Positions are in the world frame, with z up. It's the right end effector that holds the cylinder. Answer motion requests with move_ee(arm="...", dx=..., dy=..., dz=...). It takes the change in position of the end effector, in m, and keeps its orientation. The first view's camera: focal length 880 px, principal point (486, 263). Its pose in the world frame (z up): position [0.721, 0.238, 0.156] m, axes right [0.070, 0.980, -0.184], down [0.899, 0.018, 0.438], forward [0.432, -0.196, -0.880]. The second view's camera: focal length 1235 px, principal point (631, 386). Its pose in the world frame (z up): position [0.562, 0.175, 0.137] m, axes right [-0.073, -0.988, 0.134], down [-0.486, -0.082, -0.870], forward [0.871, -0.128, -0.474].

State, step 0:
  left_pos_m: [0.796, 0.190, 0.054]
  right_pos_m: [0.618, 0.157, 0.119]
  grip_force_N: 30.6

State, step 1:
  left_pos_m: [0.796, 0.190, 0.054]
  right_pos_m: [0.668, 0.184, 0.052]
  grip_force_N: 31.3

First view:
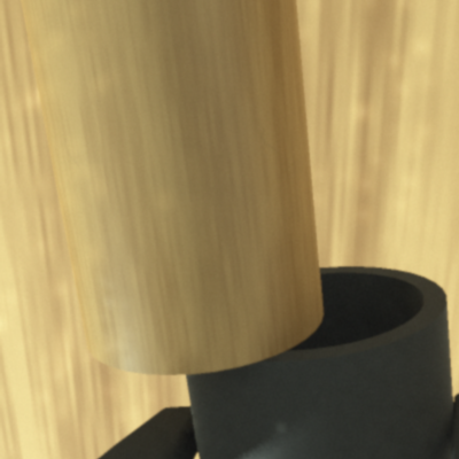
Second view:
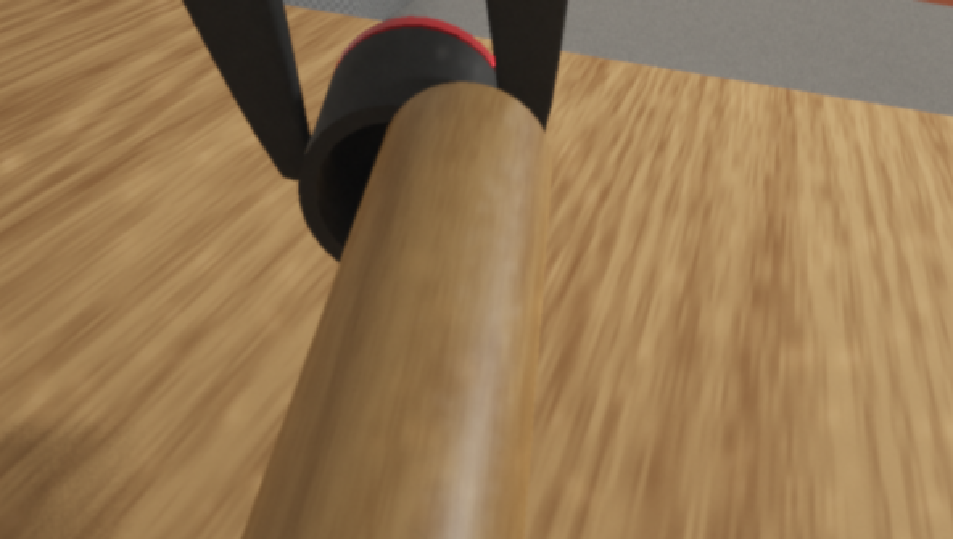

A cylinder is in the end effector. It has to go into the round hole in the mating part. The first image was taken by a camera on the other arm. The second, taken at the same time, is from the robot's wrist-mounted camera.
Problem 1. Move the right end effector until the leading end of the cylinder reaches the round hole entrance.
move_ee(arm="right", dx=0.002, dy=0.011, dz=-0.009)
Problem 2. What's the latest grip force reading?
31.3 N
